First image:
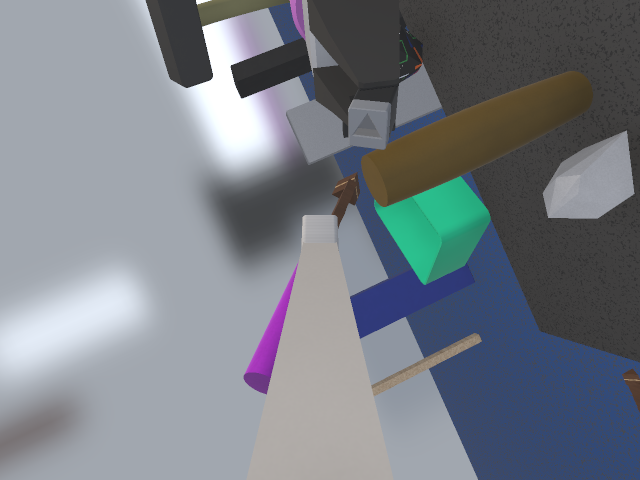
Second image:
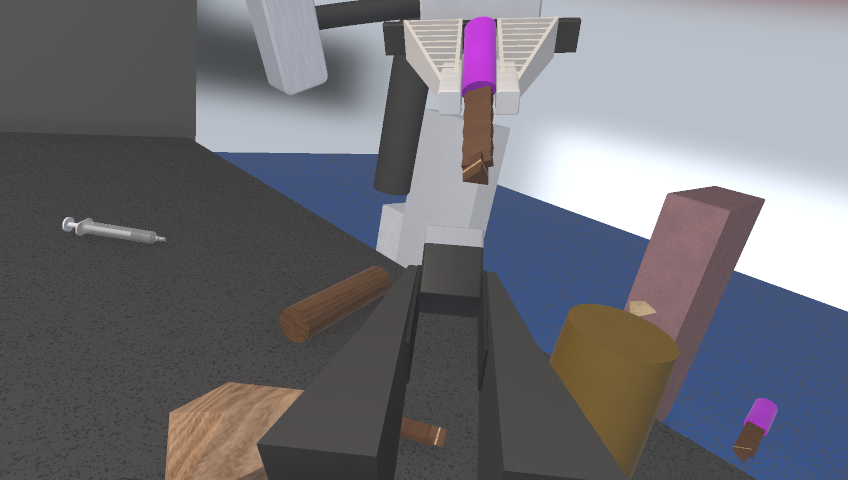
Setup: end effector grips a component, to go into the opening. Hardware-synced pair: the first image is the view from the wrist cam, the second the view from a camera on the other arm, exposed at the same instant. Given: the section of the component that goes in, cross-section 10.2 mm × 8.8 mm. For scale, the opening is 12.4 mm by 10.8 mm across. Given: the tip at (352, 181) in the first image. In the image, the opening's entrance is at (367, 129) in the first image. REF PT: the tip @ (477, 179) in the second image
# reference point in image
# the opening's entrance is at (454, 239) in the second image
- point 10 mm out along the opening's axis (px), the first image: (361, 142)
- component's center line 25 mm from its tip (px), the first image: (333, 223)
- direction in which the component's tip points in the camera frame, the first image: [0.32, -0.71, 0.63]
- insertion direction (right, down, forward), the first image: [0.31, -0.73, 0.61]
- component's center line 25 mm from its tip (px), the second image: (478, 128)
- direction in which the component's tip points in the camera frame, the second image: [-0.07, 0.87, -0.49]
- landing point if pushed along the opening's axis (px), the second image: (474, 241)
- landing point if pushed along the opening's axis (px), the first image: (367, 143)
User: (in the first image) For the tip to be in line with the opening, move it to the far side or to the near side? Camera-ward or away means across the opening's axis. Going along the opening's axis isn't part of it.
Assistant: near side
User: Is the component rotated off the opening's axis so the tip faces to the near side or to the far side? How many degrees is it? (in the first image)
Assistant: 1 deg to the far side
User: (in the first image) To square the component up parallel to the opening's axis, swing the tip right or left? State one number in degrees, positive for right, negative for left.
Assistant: -1
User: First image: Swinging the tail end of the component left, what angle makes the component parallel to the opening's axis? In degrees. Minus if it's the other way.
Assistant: -1
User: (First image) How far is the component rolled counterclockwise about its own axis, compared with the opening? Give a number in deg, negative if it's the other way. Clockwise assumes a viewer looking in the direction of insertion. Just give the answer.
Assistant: -22
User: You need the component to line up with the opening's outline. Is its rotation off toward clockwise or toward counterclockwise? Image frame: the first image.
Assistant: It's off toward clockwise.
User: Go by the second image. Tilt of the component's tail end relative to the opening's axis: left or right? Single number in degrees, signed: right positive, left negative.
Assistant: -1
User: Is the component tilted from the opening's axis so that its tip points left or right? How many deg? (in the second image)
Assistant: 1 deg right
